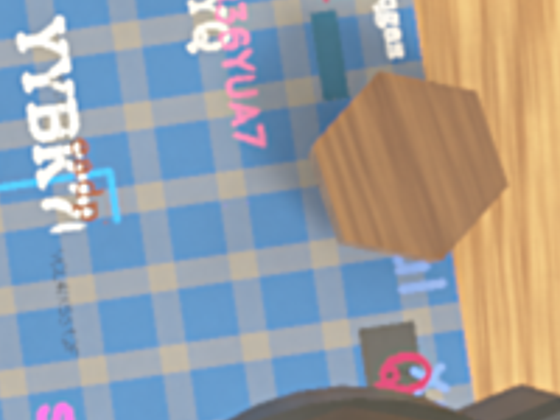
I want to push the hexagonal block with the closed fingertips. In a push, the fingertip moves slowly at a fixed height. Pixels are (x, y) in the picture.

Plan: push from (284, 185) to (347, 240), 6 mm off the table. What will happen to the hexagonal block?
It slides, and turns counterclockwise by about 20° (seen from above).
